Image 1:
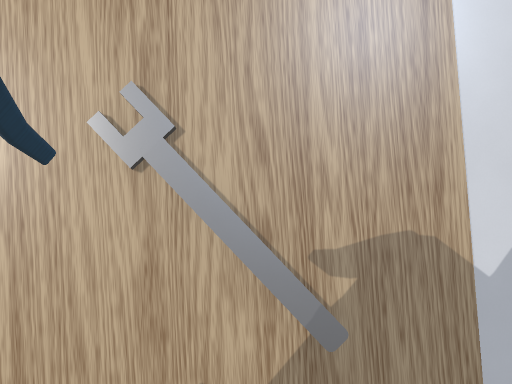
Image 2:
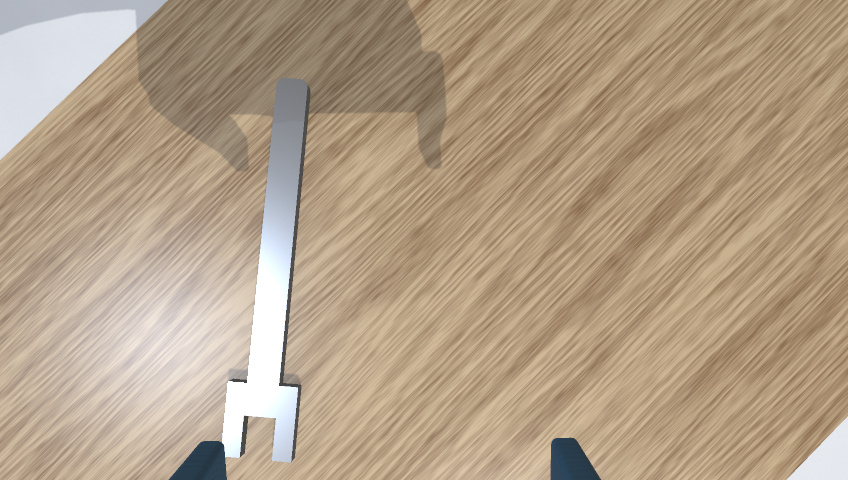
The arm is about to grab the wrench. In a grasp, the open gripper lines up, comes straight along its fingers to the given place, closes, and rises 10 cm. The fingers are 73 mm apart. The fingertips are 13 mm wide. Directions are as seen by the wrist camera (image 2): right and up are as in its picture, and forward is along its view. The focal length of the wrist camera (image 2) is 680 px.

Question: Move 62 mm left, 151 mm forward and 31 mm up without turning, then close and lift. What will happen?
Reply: The fingers miss it, and close on air.

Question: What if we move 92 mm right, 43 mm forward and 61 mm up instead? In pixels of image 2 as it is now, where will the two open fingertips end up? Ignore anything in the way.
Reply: (588, 205) and (843, 202)
